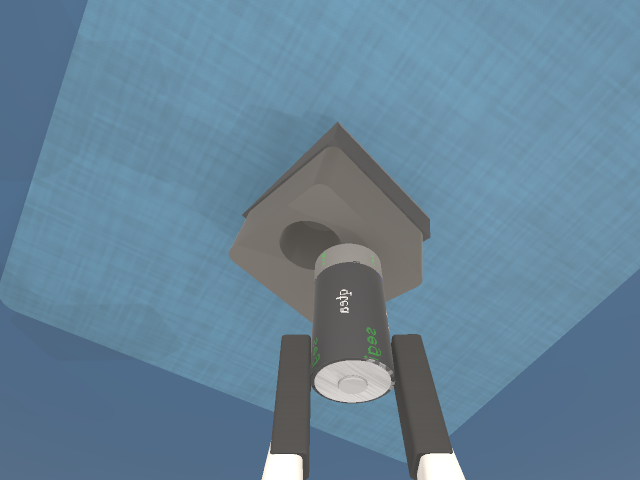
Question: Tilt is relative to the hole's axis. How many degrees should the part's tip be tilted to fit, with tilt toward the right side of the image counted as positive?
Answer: 9°
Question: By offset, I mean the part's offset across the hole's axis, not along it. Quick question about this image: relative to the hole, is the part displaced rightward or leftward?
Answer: It's displaced rightward.
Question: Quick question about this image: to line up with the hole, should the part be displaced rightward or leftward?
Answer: It should be displaced leftward.
